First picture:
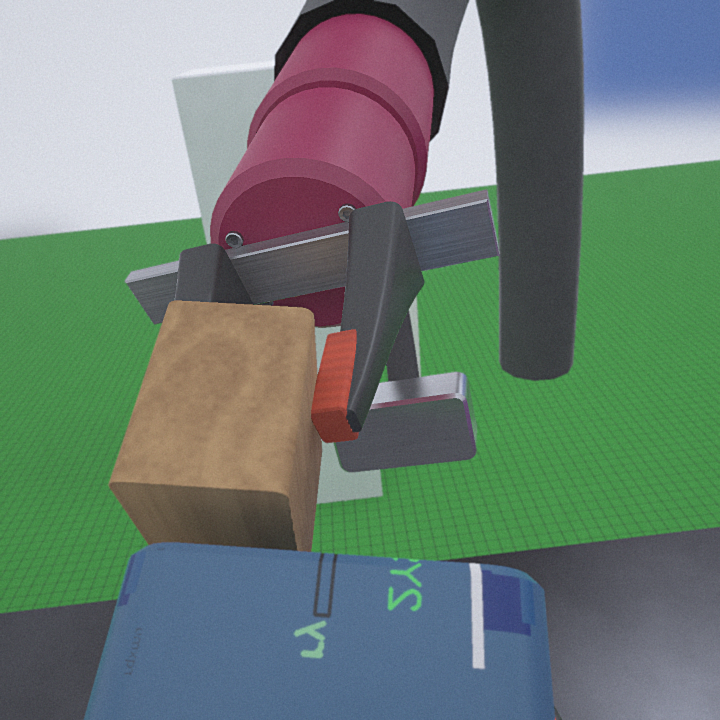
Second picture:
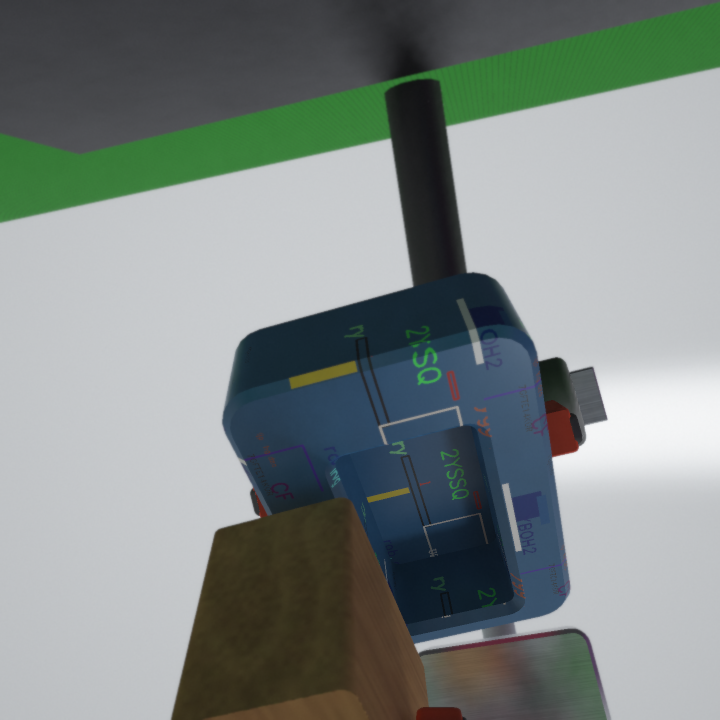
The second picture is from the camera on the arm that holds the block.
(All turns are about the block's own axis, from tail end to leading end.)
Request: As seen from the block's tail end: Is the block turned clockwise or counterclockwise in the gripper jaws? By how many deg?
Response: 20.0° counterclockwise
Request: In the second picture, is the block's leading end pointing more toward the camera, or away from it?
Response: away
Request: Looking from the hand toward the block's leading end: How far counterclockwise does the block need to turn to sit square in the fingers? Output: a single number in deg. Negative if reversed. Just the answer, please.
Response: -20.0
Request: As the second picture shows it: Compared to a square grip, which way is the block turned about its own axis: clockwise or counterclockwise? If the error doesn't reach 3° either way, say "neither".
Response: counterclockwise
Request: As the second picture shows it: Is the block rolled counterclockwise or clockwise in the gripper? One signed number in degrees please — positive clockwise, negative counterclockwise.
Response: -20.0
